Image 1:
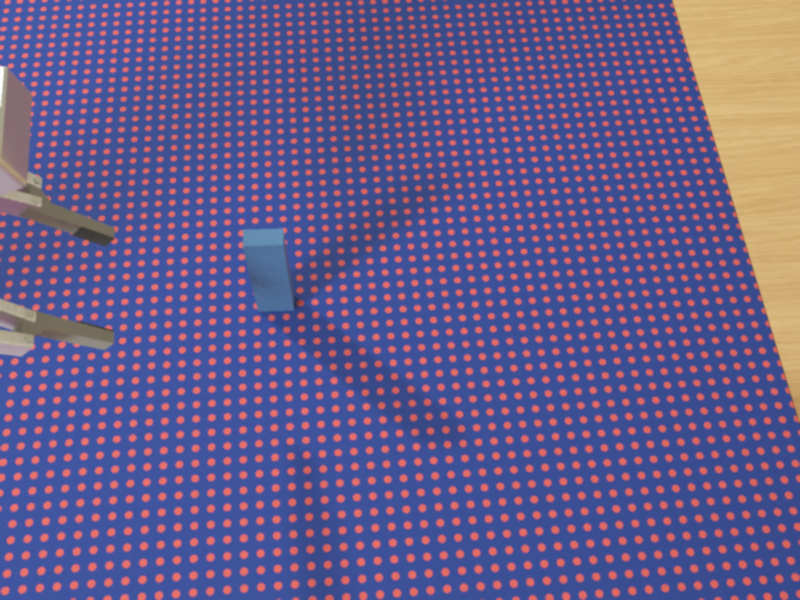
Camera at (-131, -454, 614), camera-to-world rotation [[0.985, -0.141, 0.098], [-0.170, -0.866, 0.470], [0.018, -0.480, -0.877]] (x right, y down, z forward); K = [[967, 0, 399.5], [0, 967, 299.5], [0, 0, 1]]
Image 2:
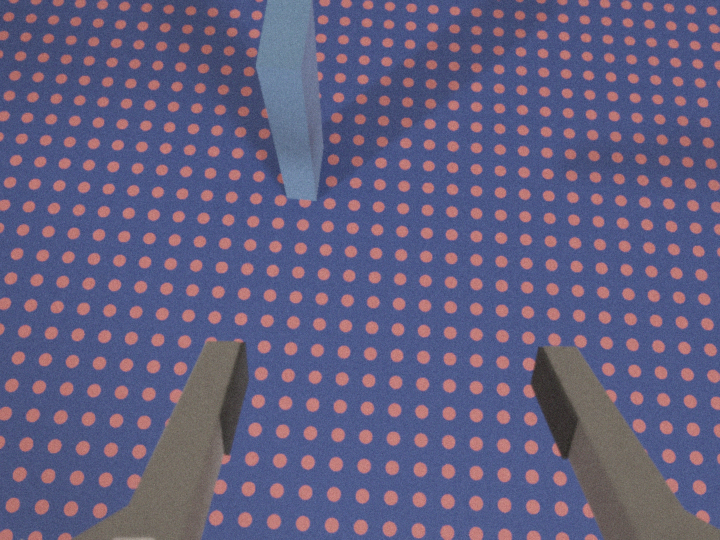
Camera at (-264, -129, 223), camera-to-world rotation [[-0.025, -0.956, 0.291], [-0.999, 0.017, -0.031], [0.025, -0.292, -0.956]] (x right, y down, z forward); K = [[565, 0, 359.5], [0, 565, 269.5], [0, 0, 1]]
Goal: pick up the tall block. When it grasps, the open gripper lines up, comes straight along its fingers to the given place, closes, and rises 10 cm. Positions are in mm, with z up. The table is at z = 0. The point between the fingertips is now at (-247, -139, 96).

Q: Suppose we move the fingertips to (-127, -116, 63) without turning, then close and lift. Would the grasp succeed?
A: Yes.
